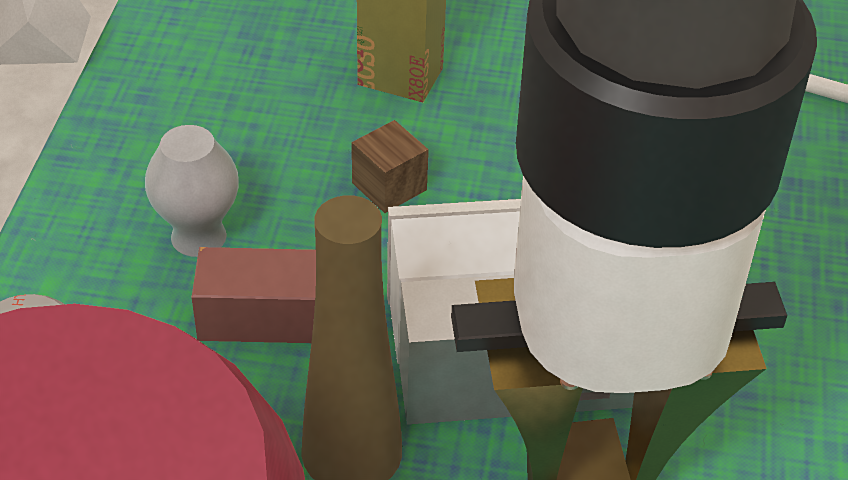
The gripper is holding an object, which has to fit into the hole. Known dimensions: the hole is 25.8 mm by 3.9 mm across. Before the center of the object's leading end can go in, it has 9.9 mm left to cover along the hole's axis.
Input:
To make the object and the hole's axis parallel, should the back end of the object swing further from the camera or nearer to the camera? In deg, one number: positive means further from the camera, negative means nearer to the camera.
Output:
-3

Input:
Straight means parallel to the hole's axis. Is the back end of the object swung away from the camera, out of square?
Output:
Yes

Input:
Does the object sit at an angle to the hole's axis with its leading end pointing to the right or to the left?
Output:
left

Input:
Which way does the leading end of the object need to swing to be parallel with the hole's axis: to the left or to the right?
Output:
right
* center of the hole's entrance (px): (569, 397)
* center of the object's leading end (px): (575, 423)
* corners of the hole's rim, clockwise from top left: (529, 396), (610, 390), (609, 398), (528, 404)
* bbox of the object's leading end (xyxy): [536, 417, 613, 429]
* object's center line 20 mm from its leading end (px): (589, 479)
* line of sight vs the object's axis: 59°
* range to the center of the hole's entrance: 46.7 cm
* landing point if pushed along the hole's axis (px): (569, 397)
